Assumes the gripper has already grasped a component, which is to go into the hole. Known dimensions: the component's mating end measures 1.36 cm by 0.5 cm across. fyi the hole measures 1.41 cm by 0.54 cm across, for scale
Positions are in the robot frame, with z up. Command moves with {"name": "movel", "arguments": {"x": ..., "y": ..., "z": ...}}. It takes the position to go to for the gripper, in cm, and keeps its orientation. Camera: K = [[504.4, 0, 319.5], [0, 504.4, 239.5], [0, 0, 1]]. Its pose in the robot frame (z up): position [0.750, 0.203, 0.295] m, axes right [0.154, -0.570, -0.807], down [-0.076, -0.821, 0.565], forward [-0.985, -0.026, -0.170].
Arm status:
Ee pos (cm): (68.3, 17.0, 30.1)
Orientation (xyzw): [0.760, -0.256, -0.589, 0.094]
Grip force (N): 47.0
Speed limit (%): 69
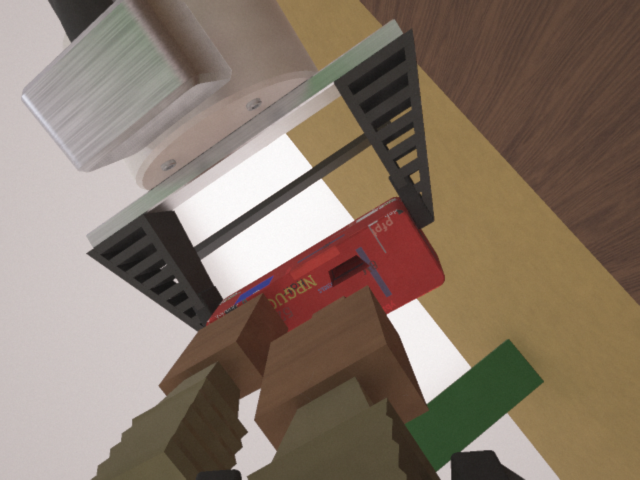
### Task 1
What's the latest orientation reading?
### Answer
[0.760, -0.256, -0.589, 0.094]
